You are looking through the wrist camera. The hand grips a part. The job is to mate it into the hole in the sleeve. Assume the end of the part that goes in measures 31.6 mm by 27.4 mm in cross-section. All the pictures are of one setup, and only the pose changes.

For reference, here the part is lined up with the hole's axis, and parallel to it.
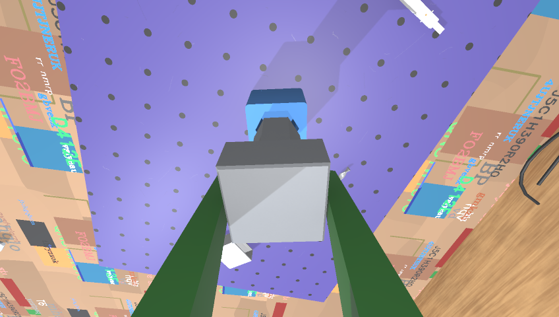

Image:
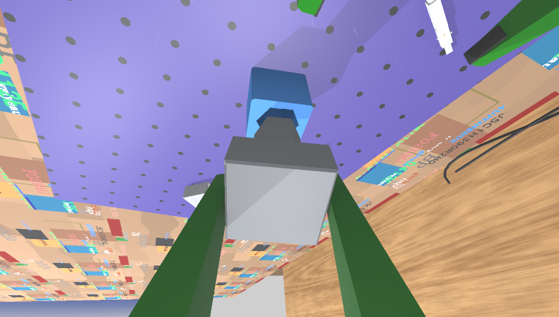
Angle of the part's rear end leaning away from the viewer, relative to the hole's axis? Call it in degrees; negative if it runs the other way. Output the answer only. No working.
-22

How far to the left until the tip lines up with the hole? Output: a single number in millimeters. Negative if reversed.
-1.1

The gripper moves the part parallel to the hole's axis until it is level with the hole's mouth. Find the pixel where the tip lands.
(276, 121)

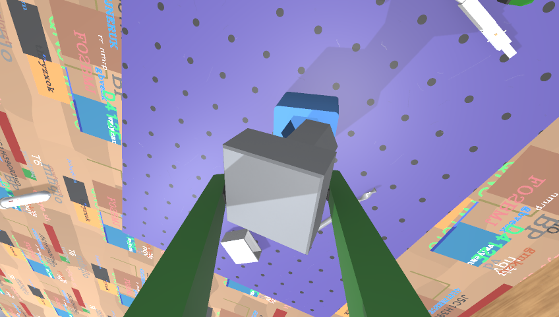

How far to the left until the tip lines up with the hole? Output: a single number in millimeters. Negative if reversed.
8.6

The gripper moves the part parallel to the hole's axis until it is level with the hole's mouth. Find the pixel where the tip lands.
(315, 137)

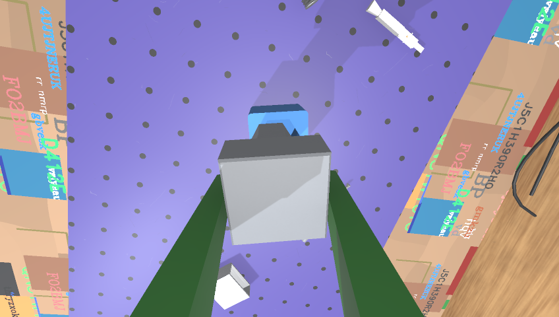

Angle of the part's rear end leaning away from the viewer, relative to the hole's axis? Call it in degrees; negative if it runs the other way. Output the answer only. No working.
5

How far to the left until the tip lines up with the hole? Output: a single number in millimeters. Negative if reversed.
-5.7

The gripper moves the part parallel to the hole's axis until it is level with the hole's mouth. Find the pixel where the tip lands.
(271, 138)

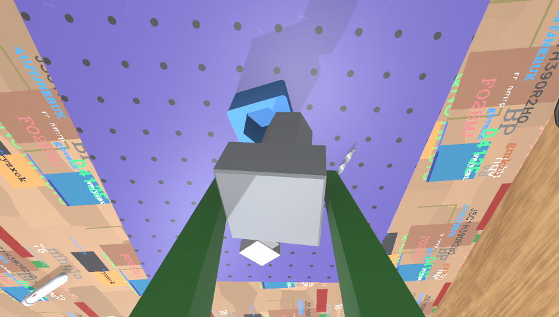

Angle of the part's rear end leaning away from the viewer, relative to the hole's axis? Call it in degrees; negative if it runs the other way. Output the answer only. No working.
3

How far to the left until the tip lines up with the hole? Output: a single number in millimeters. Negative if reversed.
17.5

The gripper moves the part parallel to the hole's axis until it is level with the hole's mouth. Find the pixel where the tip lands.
(288, 123)

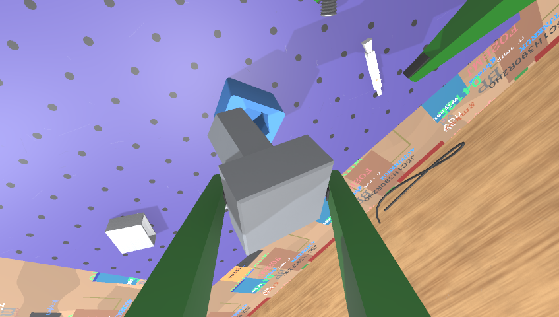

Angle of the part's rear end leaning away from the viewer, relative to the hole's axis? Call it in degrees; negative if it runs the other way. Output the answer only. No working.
8

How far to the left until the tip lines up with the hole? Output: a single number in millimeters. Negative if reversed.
-13.1

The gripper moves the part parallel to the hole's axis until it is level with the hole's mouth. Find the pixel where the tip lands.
(228, 114)
